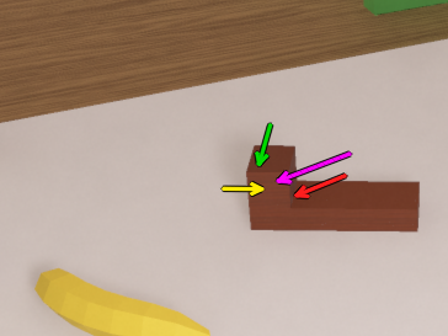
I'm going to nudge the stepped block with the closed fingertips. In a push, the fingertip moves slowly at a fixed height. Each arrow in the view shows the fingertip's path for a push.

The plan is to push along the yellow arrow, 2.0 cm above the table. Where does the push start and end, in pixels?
From (223, 188) to (261, 189)

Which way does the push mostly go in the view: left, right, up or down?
right

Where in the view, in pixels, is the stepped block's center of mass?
(318, 197)

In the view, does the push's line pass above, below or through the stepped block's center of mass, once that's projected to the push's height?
Through it

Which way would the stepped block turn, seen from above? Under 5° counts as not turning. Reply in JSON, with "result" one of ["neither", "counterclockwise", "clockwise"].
{"result": "neither"}
